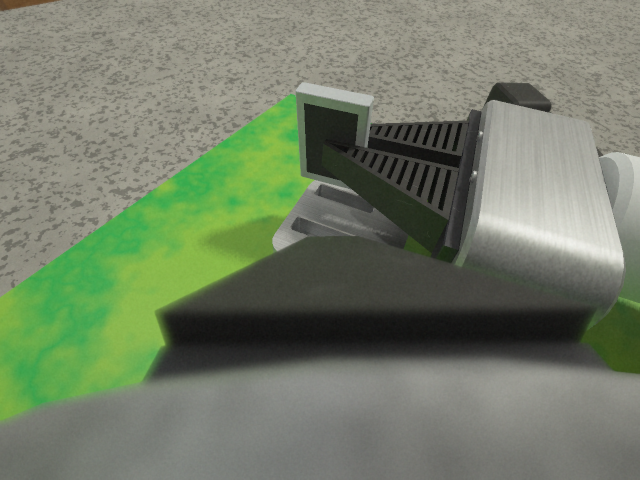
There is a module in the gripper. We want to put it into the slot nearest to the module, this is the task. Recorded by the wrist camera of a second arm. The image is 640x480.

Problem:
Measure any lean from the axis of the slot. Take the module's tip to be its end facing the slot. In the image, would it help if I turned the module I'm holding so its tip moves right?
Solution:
No
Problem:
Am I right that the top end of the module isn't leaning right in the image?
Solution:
Yes
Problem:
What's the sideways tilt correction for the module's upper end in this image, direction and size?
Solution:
Right, 2°
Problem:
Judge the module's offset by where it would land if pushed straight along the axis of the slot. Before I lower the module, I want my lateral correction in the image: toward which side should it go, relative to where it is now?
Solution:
The right.
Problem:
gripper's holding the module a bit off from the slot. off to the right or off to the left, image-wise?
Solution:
to the left
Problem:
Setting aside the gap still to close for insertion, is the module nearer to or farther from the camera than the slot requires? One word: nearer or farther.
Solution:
farther
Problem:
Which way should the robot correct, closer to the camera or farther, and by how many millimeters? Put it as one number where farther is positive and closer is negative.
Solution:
-2.7 mm
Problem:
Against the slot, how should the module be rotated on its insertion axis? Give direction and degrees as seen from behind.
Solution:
Clockwise 3°
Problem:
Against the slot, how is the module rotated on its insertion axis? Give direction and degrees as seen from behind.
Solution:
Anticlockwise 3°
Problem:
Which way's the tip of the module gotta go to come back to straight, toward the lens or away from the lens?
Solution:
Toward
